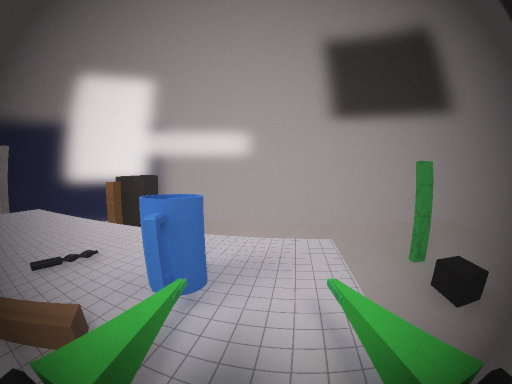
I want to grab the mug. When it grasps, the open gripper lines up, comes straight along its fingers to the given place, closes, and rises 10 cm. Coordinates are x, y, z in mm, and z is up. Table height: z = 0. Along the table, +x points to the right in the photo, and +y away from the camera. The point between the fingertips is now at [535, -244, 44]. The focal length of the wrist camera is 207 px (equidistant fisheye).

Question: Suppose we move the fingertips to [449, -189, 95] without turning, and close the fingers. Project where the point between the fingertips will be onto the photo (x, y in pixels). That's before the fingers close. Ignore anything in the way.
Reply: [166, 202]

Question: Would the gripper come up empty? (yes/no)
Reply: yes

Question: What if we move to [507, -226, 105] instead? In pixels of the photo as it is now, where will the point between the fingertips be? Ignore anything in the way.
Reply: [218, 194]

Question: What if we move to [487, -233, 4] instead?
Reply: [198, 316]

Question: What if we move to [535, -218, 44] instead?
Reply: [256, 269]

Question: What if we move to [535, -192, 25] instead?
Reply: [256, 276]
